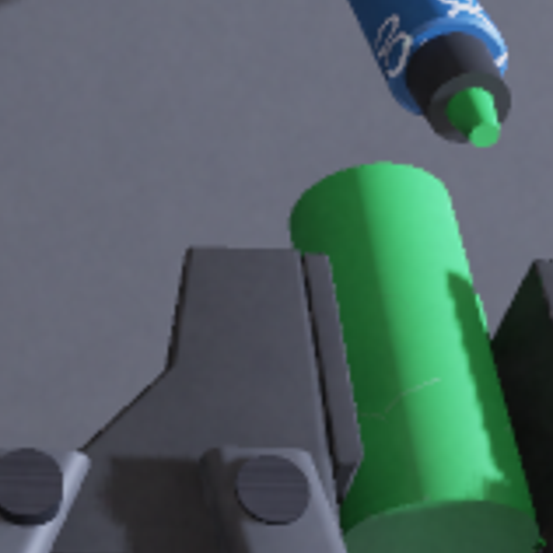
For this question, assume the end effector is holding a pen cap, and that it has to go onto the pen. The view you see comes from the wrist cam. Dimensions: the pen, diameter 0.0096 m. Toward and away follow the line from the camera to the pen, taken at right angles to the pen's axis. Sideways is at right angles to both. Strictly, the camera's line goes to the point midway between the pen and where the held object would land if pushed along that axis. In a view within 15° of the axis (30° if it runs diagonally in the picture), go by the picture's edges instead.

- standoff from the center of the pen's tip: 20 mm
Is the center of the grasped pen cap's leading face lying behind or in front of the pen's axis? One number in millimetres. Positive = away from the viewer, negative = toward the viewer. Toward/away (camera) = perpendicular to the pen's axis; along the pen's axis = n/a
-12
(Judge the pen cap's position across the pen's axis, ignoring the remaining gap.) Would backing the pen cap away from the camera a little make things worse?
No
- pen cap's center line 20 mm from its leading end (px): (410, 415)
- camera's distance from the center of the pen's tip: 13.1 cm
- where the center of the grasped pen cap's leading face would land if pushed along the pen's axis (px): (324, 98)
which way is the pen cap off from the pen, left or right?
left
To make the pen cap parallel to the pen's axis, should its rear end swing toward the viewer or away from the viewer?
toward
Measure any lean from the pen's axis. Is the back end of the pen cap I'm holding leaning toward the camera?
No.
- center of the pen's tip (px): (485, 135)
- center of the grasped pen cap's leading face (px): (368, 214)
